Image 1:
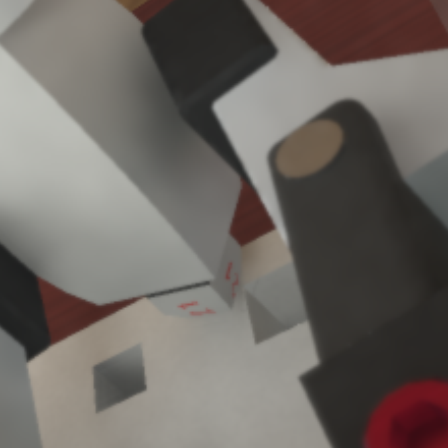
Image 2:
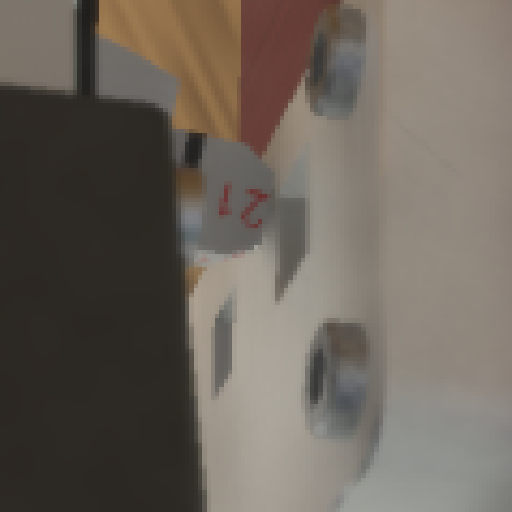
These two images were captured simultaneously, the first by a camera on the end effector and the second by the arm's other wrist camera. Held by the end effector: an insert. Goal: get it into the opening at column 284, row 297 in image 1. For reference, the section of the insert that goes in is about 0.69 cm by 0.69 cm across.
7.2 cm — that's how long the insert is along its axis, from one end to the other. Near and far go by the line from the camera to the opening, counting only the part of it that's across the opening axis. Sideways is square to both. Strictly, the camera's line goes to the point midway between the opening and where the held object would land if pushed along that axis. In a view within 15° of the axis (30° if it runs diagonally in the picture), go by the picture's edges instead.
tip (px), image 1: [216, 295]
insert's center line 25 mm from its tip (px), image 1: [52, 120]
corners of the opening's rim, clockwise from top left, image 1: [242, 285], [313, 250], [330, 309], [255, 345]
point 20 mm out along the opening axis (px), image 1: [149, 165]
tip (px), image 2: [260, 214]
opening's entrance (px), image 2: [291, 223]
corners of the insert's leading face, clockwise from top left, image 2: [260, 182], [275, 172], [261, 246], [246, 254]
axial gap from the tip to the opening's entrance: 0.4 mm
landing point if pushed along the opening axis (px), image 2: [267, 215]
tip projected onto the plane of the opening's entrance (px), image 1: [218, 298]
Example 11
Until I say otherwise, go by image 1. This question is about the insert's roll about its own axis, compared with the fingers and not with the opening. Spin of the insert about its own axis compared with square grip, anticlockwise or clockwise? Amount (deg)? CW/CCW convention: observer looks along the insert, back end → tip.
clockwise, 28 degrees
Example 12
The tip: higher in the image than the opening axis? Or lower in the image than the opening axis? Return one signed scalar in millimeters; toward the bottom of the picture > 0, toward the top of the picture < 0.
4.3
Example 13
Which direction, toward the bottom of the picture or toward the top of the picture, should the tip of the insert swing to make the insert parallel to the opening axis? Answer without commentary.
up
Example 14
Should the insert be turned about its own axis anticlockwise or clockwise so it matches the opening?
anticlockwise
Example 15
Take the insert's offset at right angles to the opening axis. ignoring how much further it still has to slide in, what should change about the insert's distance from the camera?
make it closer
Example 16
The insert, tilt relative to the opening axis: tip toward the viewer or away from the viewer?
toward
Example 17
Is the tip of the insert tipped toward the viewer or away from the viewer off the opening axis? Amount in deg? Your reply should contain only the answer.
toward, 5 degrees
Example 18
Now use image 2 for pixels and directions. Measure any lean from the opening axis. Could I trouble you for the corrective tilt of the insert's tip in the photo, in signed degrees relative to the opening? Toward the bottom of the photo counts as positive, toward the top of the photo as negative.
-5°
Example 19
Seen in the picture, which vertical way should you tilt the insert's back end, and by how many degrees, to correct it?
Down, 5°
